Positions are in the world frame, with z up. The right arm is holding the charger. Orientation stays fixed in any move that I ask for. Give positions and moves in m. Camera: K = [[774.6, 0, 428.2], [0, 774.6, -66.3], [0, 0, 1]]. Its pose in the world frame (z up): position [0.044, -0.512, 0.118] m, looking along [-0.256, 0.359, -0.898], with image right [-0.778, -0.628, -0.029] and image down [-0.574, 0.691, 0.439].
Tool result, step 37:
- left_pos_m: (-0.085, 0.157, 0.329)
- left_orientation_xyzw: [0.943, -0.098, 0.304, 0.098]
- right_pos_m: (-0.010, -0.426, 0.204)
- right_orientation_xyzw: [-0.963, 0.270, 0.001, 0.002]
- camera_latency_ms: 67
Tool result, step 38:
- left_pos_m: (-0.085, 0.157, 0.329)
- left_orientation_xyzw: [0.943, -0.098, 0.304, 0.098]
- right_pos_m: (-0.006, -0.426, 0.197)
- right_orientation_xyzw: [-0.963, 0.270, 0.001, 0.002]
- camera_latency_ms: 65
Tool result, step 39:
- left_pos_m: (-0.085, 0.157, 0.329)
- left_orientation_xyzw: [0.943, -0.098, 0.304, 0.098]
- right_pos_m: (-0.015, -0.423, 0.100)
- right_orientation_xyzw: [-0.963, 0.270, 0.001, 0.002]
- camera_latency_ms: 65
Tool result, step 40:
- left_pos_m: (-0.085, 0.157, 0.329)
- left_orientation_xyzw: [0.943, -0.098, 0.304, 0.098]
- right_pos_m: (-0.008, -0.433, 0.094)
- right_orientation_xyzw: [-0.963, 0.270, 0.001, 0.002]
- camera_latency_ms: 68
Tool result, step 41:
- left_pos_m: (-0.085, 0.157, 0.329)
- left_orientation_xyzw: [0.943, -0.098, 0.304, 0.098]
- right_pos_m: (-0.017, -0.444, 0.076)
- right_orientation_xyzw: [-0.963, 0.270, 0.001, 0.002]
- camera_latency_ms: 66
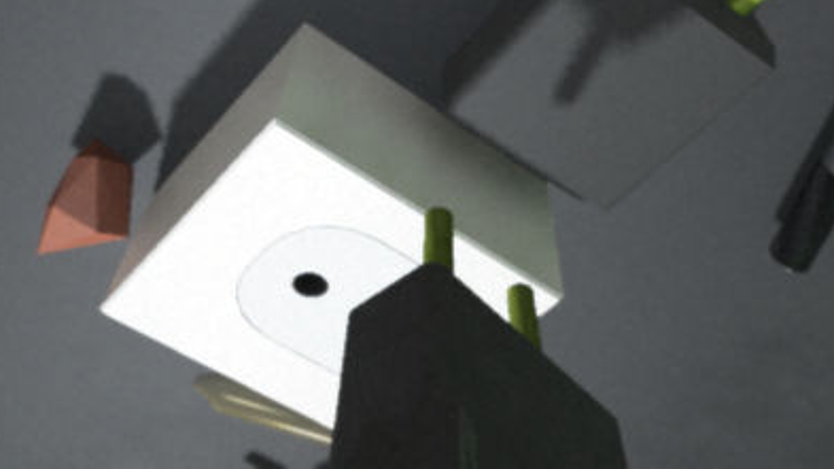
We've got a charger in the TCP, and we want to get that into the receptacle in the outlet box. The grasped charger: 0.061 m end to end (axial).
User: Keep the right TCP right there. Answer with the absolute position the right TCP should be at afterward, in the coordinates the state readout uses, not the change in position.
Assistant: (-0.017, -0.444, 0.076)
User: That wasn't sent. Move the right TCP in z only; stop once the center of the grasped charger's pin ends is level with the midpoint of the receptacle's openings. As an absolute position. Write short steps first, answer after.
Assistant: Now at (-0.017, -0.444, 0.076)
Move by (0.000, 0.000, -0.008)
x: -0.017 + 0.000 = -0.017
y: -0.444 + 0.000 = -0.444
z: 0.076 - 0.008 = 0.068
Final answer: (-0.017, -0.444, 0.068)
